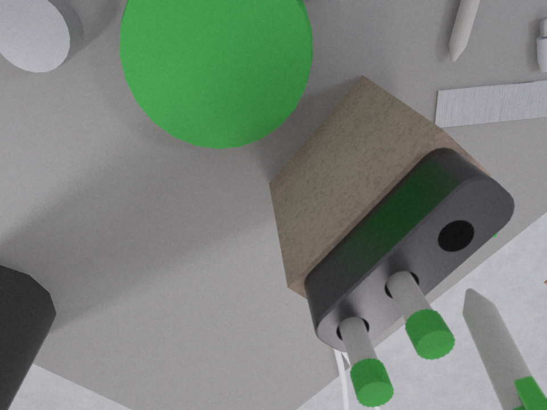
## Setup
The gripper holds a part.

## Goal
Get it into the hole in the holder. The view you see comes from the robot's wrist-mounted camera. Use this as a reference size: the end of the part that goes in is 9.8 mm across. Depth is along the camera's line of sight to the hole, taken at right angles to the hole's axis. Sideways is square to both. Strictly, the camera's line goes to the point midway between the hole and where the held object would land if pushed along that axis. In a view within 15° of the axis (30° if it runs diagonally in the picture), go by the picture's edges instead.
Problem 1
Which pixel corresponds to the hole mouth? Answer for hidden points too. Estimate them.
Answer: (456, 236)
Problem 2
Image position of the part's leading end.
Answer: (469, 291)
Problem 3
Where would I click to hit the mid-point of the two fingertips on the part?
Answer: (531, 408)
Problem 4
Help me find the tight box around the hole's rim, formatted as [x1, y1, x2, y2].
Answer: [437, 220, 474, 252]
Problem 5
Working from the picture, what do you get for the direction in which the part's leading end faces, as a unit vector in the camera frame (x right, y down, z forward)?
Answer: [0.06, -0.53, 0.85]
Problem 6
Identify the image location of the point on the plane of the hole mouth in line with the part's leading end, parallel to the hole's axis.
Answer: (445, 260)
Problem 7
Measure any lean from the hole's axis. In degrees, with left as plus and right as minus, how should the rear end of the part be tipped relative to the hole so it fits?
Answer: -9°
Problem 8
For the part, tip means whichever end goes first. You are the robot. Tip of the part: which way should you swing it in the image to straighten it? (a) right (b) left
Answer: b
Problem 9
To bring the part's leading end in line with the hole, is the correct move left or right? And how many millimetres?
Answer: right, 7.9 mm
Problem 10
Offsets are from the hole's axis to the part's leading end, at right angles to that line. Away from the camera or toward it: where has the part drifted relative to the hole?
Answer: Away from it
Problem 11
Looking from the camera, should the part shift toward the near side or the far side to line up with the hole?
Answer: Near side
